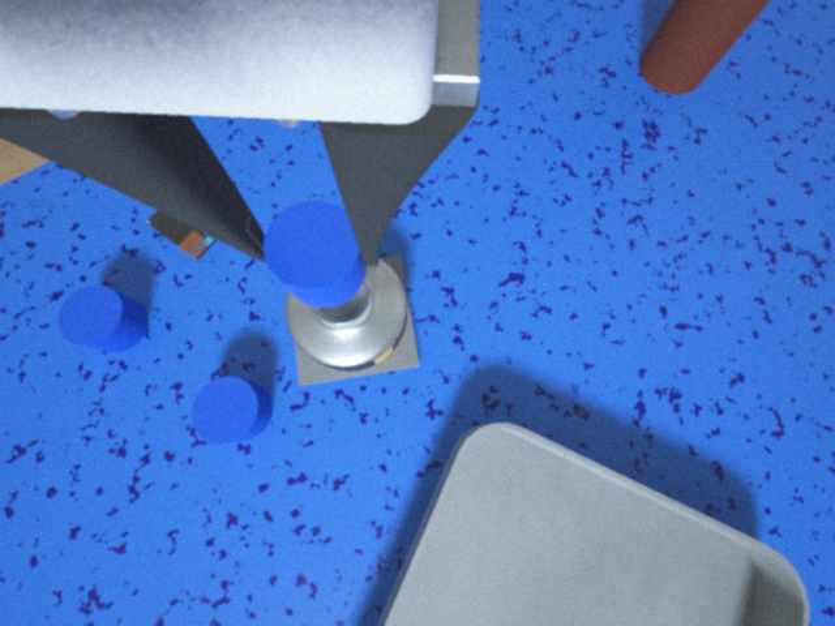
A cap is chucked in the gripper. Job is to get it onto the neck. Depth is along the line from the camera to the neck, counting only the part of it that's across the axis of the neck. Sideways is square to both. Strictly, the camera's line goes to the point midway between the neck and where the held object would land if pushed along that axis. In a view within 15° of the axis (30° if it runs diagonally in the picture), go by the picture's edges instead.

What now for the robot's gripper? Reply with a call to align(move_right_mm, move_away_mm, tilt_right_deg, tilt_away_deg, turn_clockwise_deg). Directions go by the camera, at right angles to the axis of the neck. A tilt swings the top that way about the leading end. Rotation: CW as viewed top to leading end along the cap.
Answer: align(-0.2, -0.2, 0, 0, 0)
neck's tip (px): [340, 295]
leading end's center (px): [325, 268]
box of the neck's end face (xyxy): [311, 268, 369, 323]
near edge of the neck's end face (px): [353, 320]
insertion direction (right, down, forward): [-0.02, 0.26, 0.96]
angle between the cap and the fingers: 0 degrees
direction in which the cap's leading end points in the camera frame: [-0.01, 0.26, 0.96]
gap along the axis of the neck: 37 mm
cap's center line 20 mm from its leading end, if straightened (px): [314, 248]
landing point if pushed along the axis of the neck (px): [340, 295]
